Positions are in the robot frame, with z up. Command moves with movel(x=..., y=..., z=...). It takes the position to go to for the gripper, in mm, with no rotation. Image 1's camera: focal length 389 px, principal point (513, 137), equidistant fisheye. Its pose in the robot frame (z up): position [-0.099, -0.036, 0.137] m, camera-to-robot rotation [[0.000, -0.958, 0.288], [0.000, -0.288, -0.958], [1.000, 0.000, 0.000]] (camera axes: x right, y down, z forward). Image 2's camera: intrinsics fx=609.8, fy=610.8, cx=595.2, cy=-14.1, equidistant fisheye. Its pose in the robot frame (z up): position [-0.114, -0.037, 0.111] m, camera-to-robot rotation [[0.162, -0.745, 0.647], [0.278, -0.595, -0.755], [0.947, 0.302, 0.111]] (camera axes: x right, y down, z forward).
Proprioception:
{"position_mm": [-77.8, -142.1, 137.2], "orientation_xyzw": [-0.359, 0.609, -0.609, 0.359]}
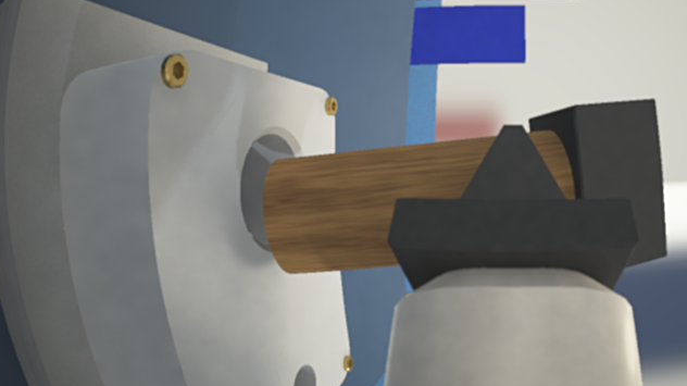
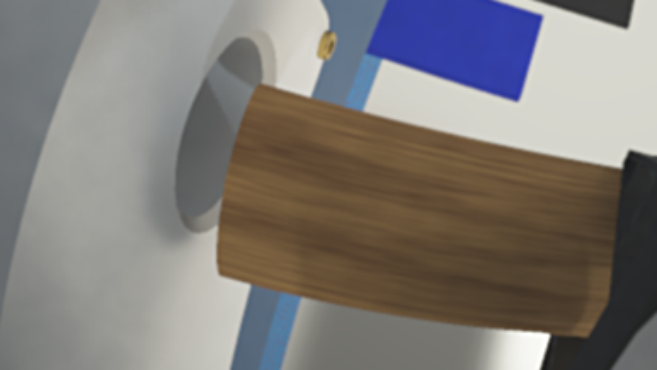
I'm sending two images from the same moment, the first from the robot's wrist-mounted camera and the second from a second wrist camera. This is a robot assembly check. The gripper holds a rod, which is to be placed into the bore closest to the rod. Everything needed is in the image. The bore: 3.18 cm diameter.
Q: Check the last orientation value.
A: [-0.359, 0.609, -0.609, 0.359]
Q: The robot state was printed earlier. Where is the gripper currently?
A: [-77.8, -142.1, 137.2]
